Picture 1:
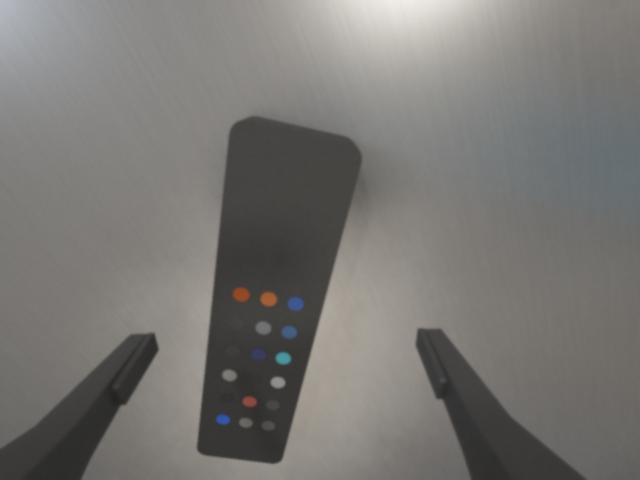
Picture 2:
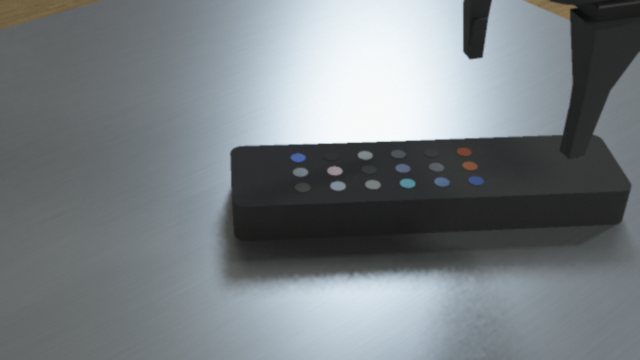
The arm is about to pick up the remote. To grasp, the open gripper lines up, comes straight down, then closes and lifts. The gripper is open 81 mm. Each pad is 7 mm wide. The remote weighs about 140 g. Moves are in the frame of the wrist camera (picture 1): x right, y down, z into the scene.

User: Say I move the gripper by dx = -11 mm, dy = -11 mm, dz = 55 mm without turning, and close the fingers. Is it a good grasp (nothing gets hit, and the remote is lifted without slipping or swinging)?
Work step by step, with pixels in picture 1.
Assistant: Open fingertips: (190, 282) and (359, 280)
Their height above the table: 4 mm
Way in: clear.
The fingers overlap it by 16 mm from their tips.
Width at the pads: 50 mm
Once gripped, the pads press on it about 15° from head-on.
Weight: about 140 g
Center of mass: (265, 321), 20 mm horizontally from the middle of where it's gripped
The pads can hold that.
Answer: Yes.
